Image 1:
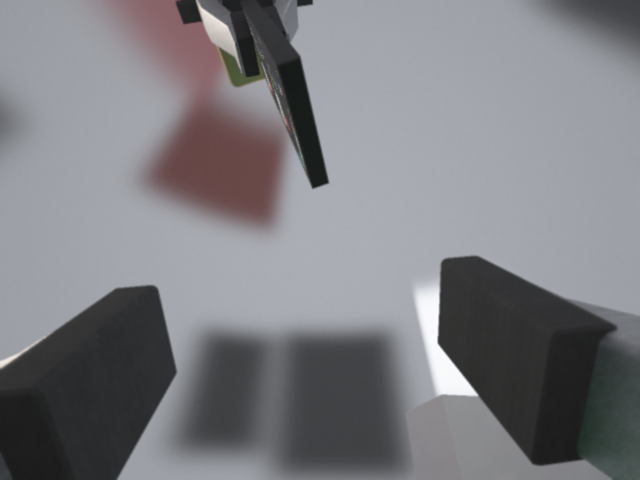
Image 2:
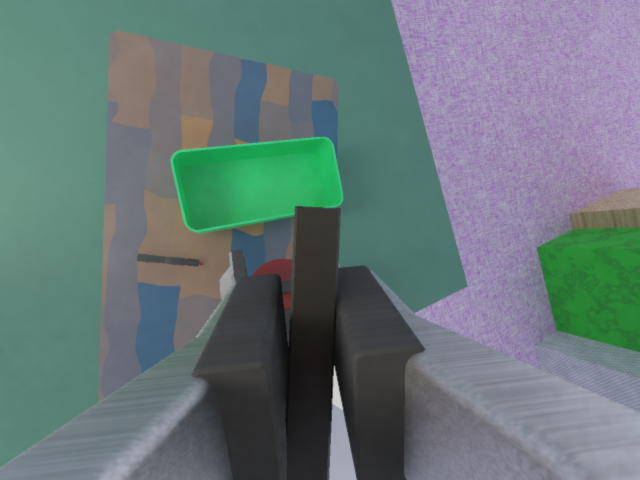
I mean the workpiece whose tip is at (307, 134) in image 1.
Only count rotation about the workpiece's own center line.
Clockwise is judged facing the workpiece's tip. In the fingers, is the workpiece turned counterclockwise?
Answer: Yes
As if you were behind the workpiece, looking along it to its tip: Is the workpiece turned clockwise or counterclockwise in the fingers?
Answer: Clockwise
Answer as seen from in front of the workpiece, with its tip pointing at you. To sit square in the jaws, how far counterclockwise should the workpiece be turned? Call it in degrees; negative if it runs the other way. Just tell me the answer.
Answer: -7
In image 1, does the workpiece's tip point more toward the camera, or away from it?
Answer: Toward
